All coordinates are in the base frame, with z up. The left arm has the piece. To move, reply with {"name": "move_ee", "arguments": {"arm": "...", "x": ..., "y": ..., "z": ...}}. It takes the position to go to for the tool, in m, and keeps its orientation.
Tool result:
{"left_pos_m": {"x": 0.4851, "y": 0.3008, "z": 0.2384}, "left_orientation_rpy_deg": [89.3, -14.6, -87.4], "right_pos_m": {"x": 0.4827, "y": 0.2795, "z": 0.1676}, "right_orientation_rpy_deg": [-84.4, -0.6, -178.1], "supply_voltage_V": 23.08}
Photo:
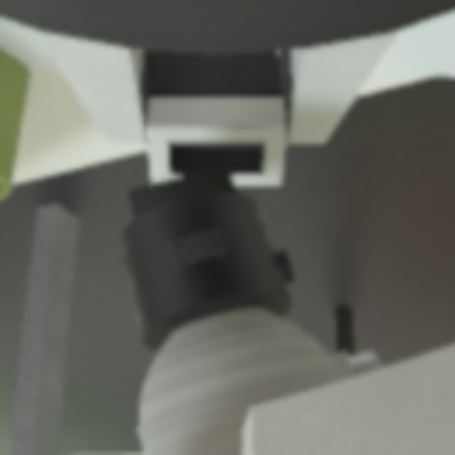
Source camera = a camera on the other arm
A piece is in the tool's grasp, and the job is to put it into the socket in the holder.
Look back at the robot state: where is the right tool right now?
{"x": 0.4827, "y": 0.2795, "z": 0.1676}

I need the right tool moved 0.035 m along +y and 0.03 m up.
{"name": "move_ee", "arguments": {"arm": "right", "x": 0.4827, "y": 0.3145, "z": 0.1976}}
